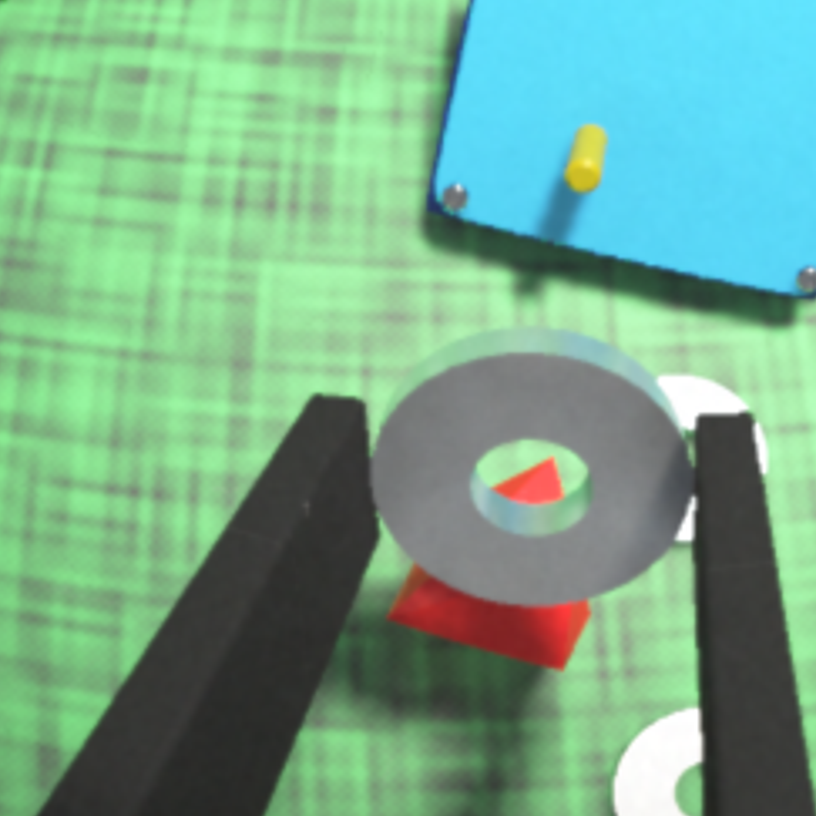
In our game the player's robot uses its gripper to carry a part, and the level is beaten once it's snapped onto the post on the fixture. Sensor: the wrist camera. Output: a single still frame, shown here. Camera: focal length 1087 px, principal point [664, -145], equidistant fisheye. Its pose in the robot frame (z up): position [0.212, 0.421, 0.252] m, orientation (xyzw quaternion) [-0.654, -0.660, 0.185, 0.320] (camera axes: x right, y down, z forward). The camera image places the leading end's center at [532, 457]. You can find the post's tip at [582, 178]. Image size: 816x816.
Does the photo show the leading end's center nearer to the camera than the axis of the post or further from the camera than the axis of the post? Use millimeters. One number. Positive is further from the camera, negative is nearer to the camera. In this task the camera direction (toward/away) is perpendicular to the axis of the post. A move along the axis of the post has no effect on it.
4.8

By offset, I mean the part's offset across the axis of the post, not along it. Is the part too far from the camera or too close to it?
Too far from the camera, by 4.8 mm.

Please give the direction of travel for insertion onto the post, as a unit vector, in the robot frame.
[-0.72, 0.17, -0.68]

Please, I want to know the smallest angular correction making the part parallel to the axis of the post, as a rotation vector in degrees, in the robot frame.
[4, 3, -3]

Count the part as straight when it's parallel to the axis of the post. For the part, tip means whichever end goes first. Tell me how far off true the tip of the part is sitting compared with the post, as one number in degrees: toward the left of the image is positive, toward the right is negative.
5°

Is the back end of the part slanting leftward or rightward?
It slants rightward.
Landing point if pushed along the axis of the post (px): [582, 200]
